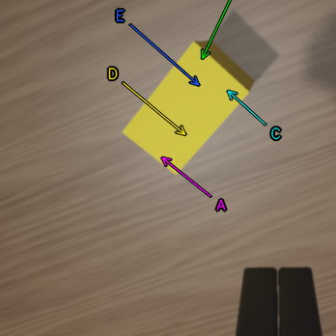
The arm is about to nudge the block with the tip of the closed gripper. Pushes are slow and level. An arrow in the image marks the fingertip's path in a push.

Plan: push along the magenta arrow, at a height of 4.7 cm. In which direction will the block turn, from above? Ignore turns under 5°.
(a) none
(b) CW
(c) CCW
b
